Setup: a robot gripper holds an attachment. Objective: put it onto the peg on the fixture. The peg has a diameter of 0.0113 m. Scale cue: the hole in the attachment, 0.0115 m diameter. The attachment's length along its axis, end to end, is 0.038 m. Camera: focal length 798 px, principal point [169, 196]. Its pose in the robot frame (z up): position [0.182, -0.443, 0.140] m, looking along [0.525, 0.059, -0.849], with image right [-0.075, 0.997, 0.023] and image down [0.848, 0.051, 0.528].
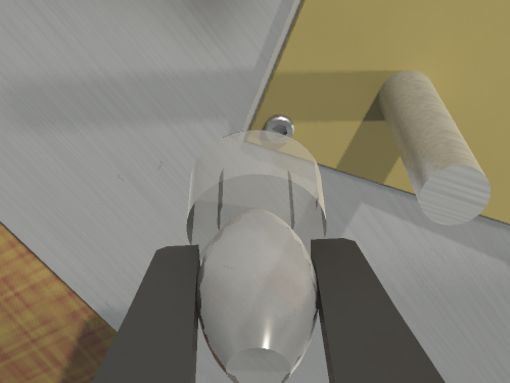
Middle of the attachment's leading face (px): [255, 183]
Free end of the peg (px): [454, 195]
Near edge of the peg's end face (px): [448, 167]
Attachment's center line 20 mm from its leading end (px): [256, 269]
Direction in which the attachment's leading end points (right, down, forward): [0.07, -0.61, 0.79]
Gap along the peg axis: 4.0 mm
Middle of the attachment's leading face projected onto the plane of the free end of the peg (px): [254, 171]
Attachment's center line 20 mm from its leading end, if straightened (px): [259, 254]
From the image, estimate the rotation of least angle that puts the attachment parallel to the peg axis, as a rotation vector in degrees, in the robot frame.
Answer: [0, -8, -1]
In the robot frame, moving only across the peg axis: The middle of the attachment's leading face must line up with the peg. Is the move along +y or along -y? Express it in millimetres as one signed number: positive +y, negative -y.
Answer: +32.8
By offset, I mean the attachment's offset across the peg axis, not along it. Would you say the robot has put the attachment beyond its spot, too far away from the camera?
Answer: No
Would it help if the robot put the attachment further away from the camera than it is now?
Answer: Yes
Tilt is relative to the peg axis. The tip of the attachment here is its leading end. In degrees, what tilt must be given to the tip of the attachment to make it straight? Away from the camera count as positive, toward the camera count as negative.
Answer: +6.9°
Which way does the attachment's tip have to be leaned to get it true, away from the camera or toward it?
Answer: Away
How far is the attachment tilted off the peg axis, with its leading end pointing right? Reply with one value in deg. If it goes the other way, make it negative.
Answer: +3.3
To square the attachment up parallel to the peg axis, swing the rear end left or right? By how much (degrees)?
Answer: 3.3° right
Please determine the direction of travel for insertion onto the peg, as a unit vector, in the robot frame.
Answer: [0.02, 0.09, -1.00]
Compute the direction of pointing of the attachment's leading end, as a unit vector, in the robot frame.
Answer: [-0.11, 0.09, -0.99]
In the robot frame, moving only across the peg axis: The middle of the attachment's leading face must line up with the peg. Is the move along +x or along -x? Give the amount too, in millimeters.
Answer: 1.0 mm +x
